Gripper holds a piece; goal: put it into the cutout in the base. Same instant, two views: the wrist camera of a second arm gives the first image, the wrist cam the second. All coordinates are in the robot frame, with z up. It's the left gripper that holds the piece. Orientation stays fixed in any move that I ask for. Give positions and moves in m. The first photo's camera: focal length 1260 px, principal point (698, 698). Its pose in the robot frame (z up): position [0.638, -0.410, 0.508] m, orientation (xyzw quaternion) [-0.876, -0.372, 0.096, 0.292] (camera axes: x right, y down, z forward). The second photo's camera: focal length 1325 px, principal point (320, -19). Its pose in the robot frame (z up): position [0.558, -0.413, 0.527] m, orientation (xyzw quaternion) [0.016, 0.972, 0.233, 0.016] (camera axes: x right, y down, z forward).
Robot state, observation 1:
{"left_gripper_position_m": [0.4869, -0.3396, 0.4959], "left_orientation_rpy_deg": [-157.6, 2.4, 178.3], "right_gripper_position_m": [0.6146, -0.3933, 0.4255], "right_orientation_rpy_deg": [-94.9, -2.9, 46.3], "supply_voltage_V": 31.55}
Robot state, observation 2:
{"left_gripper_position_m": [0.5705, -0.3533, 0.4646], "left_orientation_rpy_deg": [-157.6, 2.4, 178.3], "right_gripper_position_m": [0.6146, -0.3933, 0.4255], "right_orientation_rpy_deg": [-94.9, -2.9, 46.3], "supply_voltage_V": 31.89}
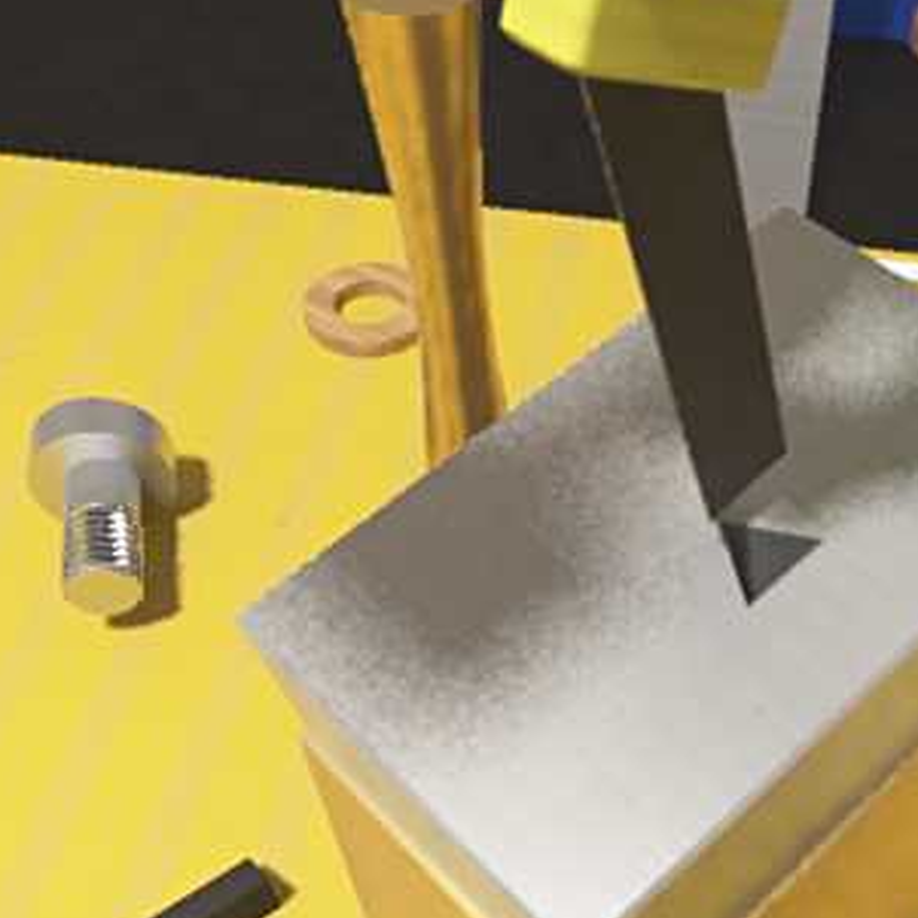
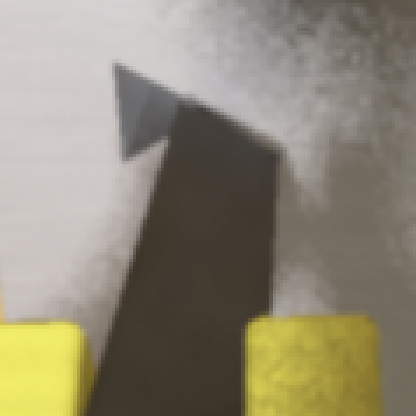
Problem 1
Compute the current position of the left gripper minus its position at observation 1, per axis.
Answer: [0.0836, -0.0137, -0.0313]
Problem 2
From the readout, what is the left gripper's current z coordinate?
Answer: 0.4646 m
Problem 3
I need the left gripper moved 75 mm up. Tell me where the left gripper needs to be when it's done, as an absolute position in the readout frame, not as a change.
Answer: [0.5705, -0.3533, 0.5396]
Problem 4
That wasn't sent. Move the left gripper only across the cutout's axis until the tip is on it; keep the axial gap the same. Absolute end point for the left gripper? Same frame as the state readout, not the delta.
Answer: [0.5779, -0.3555, 0.4643]
